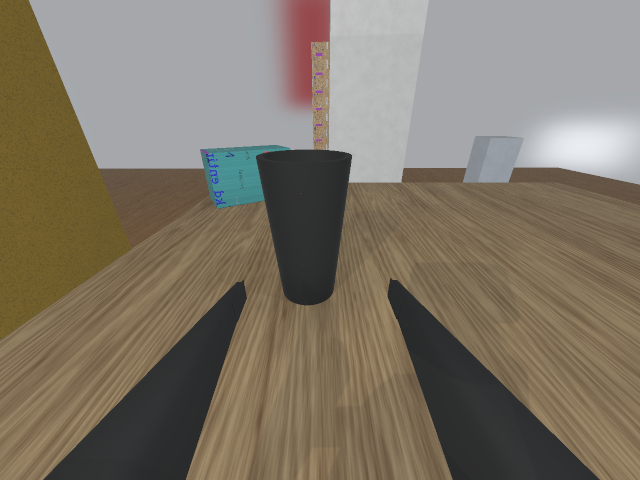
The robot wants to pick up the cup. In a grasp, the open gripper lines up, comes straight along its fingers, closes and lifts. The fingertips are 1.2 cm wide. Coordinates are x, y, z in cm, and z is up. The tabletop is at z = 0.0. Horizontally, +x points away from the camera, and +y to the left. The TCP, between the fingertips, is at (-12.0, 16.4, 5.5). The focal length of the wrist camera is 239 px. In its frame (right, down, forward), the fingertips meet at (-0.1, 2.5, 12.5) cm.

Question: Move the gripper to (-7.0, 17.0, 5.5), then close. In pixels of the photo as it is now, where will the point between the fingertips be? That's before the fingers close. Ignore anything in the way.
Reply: (309, 244)

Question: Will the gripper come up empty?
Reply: Yes.
